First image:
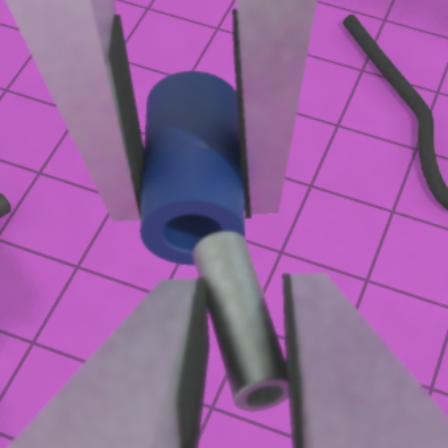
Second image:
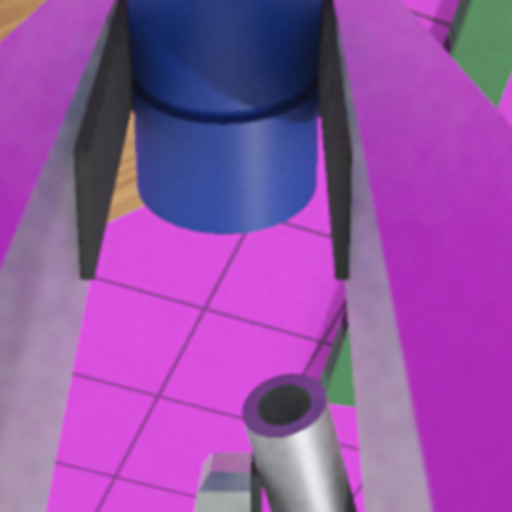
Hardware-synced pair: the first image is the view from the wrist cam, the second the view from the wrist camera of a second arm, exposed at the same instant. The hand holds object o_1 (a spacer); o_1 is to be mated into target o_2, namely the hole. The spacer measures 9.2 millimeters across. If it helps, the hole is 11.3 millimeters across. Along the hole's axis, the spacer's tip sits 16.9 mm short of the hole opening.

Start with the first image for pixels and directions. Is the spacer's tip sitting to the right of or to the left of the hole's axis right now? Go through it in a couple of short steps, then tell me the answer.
Tip at [220, 250], hole at [192, 234]
Gap along the axis ≈ 16.9 mm
Pushed straight in, it lands at [218, 174]
Its miss has a component of 26.2 px to the right
Scale that way ≈ 5.42 px/mm
Offset = 26.2 / 5.42 = 4.8 mm
Answer: right
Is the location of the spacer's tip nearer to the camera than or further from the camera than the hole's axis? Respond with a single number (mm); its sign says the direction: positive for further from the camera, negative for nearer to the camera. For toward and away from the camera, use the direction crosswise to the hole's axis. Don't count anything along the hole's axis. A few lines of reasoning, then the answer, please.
The first image: tip at [220, 250], hole at [192, 234]
The second image: tip at [284, 404], hole at [227, 179]
Let g be the gap along the axis, d the offset away from the first image's camera, and s the offset to the right in the first image
s ≈ 4.8 mm
In the first image it looks 2.6 mm out along the axis: 0.78 g + 0.62 d - 0.01 s = 2.6
In the second image it looks 23.4 mm out along the axis: 0.82 g - 0.57 d - 0.03 s = 23.4
Solving: g = 16.9 mm, d = -17.0 mm
Answer: -17.0
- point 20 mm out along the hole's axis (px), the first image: [192, 321]
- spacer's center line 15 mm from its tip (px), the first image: [242, 322]
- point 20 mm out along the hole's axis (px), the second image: [229, 321]
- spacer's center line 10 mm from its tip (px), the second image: [303, 474]
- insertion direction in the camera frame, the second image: [0.00, -0.91, -0.41]
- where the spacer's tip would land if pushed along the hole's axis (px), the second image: [285, 275]
